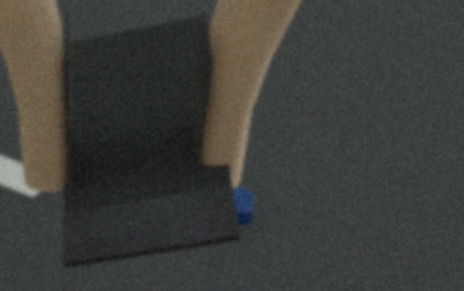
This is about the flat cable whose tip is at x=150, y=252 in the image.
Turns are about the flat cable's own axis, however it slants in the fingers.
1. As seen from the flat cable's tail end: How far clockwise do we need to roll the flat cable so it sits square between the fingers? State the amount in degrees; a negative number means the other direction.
-14
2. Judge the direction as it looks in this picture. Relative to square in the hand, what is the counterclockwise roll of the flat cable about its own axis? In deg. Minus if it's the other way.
14
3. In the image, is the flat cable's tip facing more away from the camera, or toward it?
Toward
